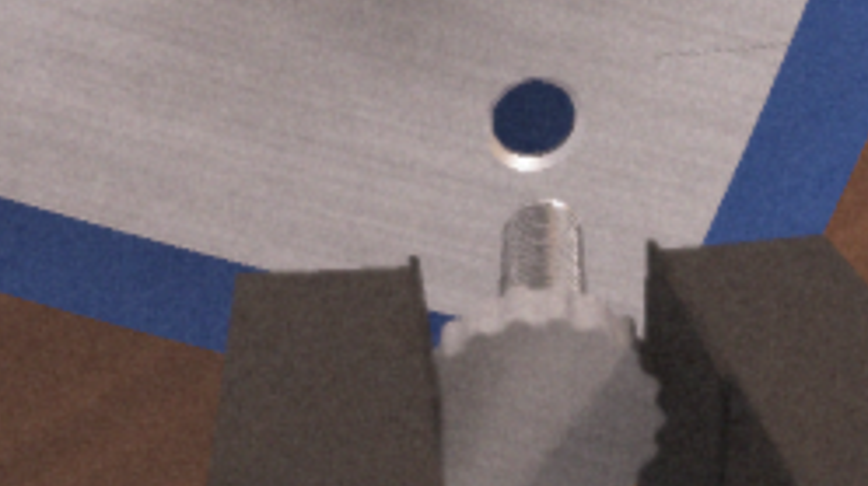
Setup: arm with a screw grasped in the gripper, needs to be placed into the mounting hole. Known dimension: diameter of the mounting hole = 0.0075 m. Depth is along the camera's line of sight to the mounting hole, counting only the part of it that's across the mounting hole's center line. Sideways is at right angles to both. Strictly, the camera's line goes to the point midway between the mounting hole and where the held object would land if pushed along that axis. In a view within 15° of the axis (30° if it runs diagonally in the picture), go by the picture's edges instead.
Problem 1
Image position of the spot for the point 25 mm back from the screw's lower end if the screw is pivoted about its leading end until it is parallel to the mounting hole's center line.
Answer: (604, 438)

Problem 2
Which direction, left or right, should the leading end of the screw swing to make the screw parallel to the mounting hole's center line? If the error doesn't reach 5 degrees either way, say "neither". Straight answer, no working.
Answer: left

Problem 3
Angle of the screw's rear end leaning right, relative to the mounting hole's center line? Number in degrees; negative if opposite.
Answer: -7

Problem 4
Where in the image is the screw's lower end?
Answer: (542, 233)

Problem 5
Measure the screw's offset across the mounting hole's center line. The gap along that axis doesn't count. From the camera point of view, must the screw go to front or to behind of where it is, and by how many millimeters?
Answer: To behind, 2 mm

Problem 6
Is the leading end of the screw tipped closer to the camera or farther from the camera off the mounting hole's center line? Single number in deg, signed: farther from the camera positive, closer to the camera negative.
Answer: 7

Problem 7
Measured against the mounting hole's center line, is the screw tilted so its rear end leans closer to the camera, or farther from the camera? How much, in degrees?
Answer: closer, 7 degrees

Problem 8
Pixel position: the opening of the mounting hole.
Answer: (535, 123)

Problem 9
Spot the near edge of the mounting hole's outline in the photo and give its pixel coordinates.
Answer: (523, 87)

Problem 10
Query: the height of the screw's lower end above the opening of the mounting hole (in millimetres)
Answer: 22 mm

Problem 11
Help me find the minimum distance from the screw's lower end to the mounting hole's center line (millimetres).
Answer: 3 mm
